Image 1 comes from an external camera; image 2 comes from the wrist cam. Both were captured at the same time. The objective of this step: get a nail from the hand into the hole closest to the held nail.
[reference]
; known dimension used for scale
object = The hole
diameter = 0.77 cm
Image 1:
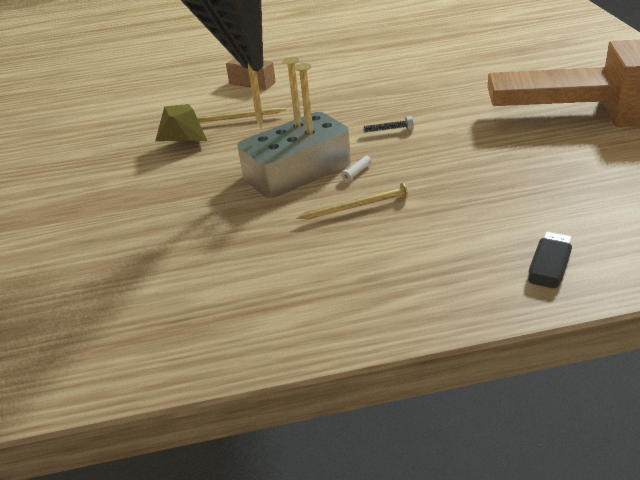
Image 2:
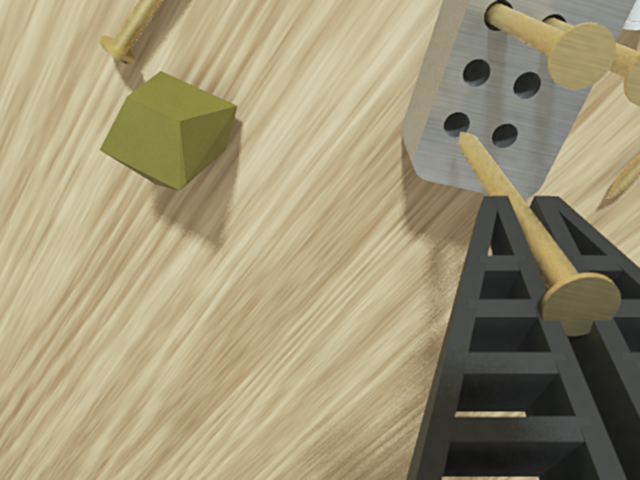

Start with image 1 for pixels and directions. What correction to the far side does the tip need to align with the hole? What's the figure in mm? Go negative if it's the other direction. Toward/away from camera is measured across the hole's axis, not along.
-1
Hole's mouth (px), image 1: (262, 138)
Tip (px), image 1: (261, 128)
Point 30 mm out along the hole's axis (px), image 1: (257, 100)
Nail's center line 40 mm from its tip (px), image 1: (253, 76)
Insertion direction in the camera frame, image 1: [0.09, 0.80, 0.60]
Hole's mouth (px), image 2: (456, 124)
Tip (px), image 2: (461, 133)
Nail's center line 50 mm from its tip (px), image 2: (521, 220)
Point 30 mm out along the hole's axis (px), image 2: (484, 165)
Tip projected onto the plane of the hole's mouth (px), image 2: (454, 123)
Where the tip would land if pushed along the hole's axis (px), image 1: (262, 138)
